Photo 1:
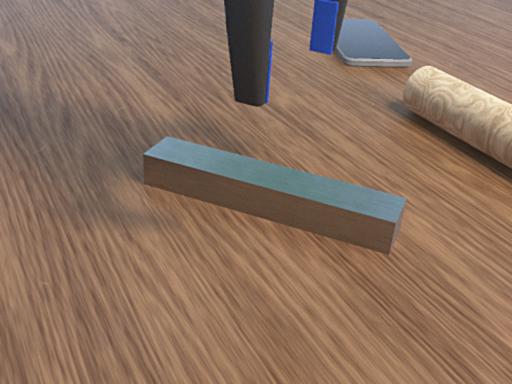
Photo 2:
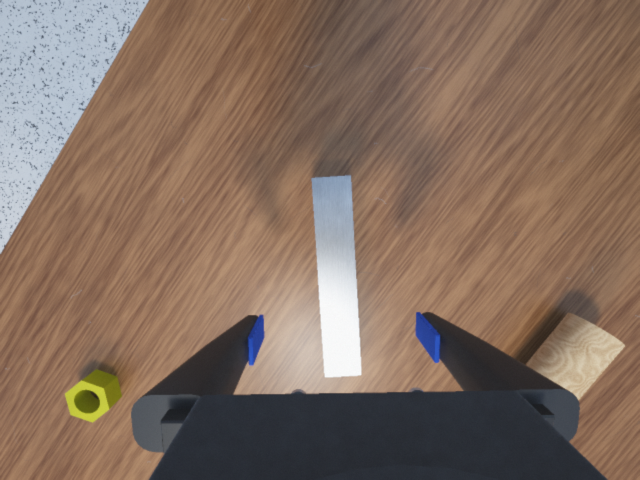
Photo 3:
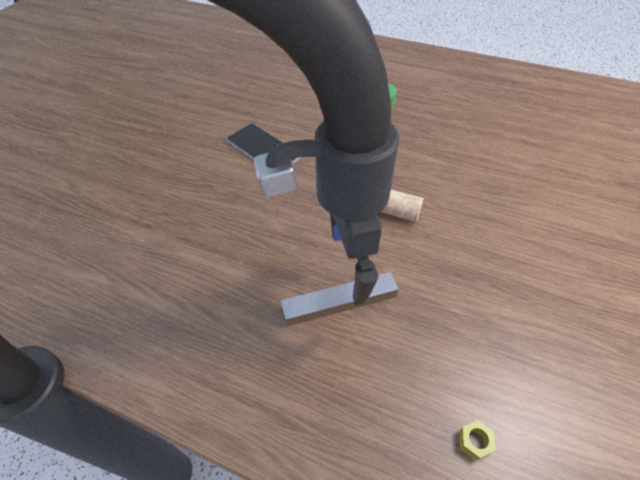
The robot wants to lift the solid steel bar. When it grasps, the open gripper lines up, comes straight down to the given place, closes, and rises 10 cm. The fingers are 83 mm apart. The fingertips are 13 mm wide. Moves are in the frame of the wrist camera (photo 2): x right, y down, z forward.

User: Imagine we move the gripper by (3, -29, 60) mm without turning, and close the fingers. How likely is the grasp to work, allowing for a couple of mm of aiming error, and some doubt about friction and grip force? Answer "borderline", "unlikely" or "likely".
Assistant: borderline
